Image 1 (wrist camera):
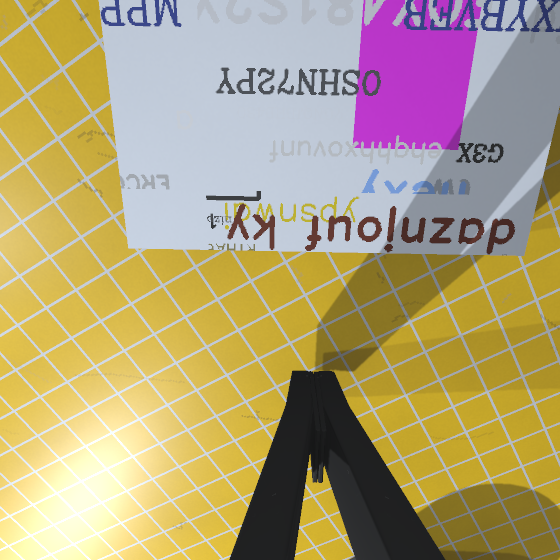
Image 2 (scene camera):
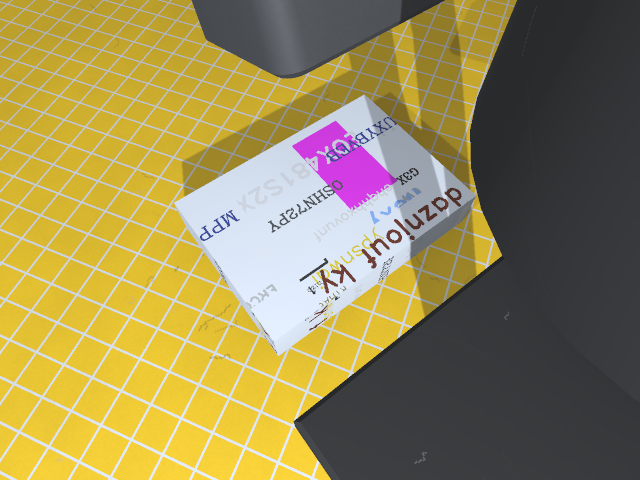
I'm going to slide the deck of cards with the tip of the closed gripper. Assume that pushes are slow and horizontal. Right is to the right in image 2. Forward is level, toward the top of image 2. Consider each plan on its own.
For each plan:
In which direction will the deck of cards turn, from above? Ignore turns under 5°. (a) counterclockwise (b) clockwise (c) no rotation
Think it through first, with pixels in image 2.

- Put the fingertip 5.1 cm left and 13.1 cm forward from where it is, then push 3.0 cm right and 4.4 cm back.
Center of mass: (325, 212)
Path: (323, 100) to (391, 175)
Looking along the push, its line passes 3.5 cm left of the center of mass.
Pushing on the left turns it clockwise.
Answer: b

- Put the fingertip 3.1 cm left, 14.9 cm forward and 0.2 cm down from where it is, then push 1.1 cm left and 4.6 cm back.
Center of mass: (325, 212)
Path: (362, 78) to (344, 149)
Looking along the push, its line passes 0.1 cm left of the center of mass.
The fingertip meets that side 50° from head-on, so it slides along it, and the force ends up left of the center of mass.
That turns it clockwise.
Answer: b

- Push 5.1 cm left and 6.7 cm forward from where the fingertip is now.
Center of mass: (325, 212)
Path: (471, 378) to (323, 212)
The line of the push goes through the center of mass.
That leaves almost no lever to turn it.
Answer: c
